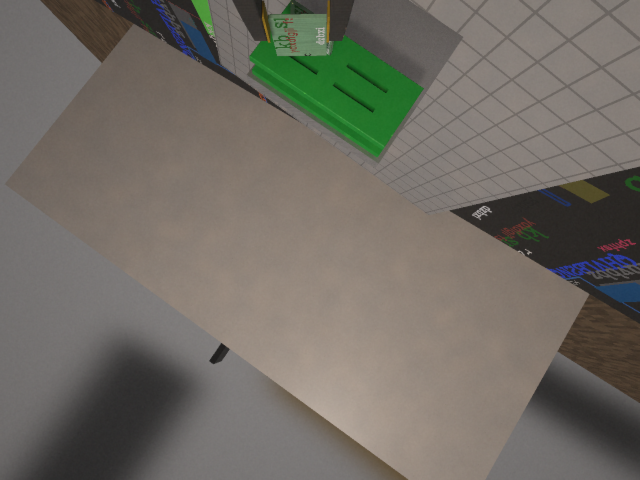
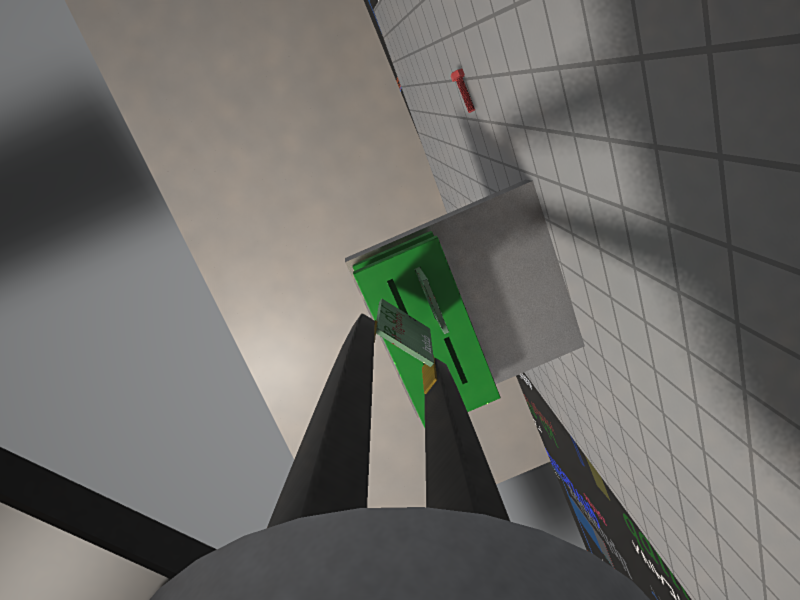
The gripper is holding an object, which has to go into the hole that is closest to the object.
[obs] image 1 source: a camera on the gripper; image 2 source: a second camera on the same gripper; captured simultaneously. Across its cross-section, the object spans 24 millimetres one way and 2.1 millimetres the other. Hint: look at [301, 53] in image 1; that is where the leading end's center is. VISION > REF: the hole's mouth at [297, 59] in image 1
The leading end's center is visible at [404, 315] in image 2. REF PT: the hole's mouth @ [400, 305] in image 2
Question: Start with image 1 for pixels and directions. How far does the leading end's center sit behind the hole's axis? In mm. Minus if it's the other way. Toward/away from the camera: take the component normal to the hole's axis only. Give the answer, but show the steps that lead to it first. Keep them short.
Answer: Image 1: leading end at [301, 53], hole at [297, 59]
Image 2: leading end at [404, 315], hole at [400, 305]
Let g be the gap along the axis, d the offset away from image 1's camera, and s the offset to the right in image 1
s ≈ 2.0 mm
In image 1 it looks 2.5 mm out along the axis: 0.51 g + 0.86 d - 0.01 s = 2.5
In image 2 it looks 4.5 mm out along the axis: 0.32 g - 0.56 d + 0.77 s = 4.5
Solving: g = 7.1 mm, d = -1.3 mm
So: -1.3
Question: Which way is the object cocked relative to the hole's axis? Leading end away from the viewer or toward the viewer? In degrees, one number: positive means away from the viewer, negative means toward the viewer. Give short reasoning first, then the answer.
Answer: If it were straight, the object would be seen about 31° from end-on
It's seen about 26° from end-on
Its tail end leans 31 - 26 = 5° toward the viewer, so its leading end points away from the viewer
So: 5
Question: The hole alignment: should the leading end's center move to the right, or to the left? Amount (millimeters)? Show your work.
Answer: Leading end at [301, 53], hole at [297, 59]
Gap along the axis ≈ 7.1 mm
Pushed straight in, it lands at [301, 61]
Its miss has a component of 3.9 px to the right
Scale that way ≈ 1.97 px/mm
Offset = 3.9 / 1.97 = 2.0 mm
So: left, 2.0 mm
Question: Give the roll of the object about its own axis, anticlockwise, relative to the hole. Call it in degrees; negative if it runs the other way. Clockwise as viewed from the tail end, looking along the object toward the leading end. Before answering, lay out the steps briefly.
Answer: Across its leading end, its midline runs from [277, 54] to [326, 53]
Matched to the hole, that would run from [281, 40] to [322, 67]
So it's rolled about 34° anticlockwise
So: 34
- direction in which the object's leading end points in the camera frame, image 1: [0.01, 0.00, 1.00]
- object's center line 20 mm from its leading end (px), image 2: [404, 334]
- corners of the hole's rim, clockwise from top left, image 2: [386, 281], [392, 278], [414, 328], [408, 331]
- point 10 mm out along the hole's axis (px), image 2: [403, 312]
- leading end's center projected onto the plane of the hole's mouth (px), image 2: [402, 310]
